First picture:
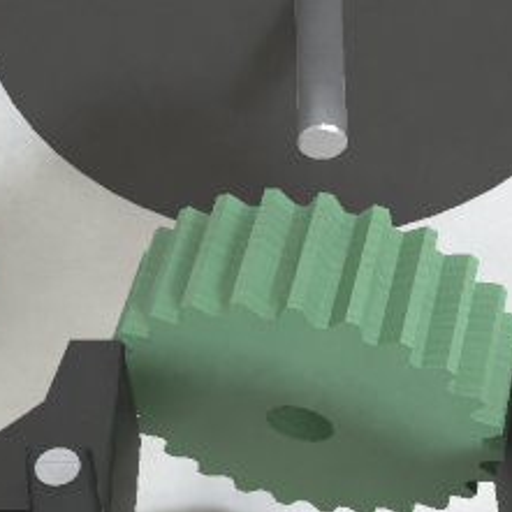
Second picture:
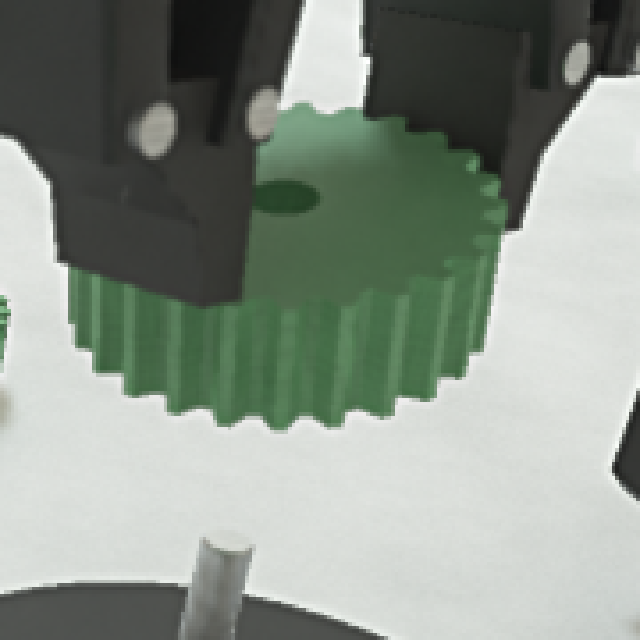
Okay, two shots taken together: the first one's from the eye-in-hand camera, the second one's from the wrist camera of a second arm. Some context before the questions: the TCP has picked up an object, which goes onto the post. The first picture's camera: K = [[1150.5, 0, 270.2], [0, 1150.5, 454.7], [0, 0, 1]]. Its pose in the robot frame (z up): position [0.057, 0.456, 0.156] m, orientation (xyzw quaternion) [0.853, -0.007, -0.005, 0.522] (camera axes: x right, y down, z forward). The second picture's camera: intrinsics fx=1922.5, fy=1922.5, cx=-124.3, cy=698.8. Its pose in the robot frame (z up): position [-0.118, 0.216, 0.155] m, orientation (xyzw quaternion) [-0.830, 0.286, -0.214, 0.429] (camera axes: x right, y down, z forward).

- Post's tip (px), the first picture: x=322, y=144
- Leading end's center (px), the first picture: x=327, y=321
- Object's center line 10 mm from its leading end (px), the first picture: x=308, y=390
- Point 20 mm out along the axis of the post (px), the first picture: x=325, y=265
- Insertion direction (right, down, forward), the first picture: [0.00, -0.89, 0.46]
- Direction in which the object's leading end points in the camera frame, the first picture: [0.24, -0.87, 0.44]
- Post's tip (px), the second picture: x=228, y=539
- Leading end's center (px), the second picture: x=274, y=314
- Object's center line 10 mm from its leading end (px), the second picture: x=280, y=236
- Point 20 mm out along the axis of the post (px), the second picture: x=264, y=390
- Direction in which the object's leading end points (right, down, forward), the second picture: [0.07, 0.74, 0.67]
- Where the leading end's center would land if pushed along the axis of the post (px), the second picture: x=222, y=536
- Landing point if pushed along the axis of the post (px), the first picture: x=322, y=139

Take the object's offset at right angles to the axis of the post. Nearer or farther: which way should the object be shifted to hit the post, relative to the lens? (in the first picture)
Farther

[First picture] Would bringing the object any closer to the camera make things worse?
Yes

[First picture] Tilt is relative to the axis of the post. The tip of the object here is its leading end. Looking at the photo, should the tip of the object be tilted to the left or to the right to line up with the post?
To the left.

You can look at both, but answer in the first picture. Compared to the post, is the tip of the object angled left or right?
Right.

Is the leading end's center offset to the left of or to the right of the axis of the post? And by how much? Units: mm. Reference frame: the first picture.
0.0 mm

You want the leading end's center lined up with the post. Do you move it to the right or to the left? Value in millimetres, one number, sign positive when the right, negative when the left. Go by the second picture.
0.9
